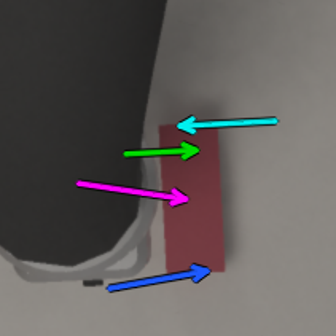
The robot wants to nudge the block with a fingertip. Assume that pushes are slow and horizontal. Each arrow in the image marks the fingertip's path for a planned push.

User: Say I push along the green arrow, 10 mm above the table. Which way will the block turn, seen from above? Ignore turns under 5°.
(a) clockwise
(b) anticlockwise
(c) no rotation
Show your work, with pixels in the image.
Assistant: The push goes from (126, 154) to (196, 150).
In the image, it goes mostly right.
The center of mass is at (191, 198).
The push's line passes above the center of mass.
Pushing right, above the center of mass, turns it clockwise.
Answer: a
